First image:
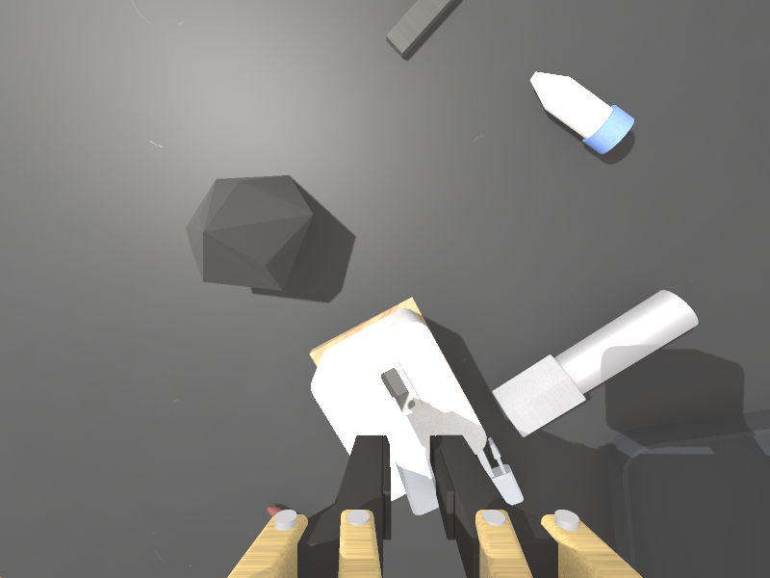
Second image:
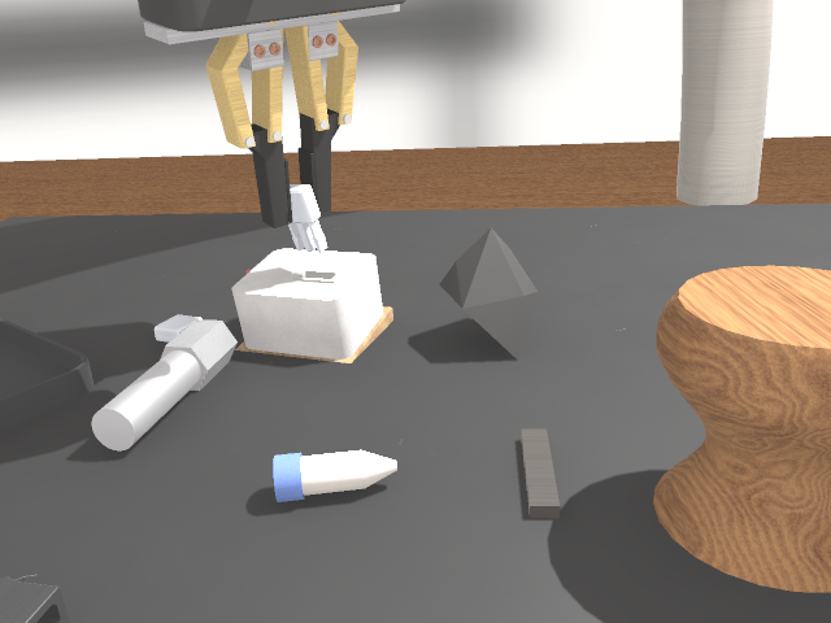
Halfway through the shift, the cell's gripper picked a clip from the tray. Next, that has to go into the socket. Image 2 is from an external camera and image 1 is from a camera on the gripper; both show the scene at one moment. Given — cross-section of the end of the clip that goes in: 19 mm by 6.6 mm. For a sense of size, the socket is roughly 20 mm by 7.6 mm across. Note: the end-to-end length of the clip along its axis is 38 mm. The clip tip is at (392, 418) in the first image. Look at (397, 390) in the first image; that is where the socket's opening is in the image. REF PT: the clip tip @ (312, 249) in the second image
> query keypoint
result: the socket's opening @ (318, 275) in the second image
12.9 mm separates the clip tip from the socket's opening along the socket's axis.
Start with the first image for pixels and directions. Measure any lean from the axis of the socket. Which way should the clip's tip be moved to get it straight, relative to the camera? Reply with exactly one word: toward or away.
away

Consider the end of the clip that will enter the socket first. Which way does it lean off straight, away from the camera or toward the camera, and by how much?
Toward the camera, 5°

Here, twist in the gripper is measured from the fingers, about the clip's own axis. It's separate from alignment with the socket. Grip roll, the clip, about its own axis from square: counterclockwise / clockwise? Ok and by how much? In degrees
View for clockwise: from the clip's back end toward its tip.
Counterclockwise, 17°

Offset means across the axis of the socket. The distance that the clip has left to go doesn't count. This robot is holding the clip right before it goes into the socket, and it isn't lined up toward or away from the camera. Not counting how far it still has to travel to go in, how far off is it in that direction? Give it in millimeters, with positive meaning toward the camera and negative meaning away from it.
-5.6 mm

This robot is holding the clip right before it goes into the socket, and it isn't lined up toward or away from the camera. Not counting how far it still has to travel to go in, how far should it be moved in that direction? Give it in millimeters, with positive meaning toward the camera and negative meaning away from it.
+5.6 mm

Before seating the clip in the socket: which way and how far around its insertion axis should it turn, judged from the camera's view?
counterclockwise 12°

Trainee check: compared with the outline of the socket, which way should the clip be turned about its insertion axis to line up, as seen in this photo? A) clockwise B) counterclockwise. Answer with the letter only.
B
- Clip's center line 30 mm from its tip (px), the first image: (413, 466)
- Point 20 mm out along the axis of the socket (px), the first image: (403, 410)
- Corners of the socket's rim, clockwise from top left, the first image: (379, 375), (394, 366), (416, 405), (401, 413)
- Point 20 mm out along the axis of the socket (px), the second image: (312, 242)
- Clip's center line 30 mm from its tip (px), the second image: (295, 200)
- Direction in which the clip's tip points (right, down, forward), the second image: [0.25, 0.83, 0.50]
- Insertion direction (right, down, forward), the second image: [0.11, 0.87, 0.48]
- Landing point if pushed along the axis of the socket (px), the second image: (316, 269)
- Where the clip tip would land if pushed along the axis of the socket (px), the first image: (390, 404)
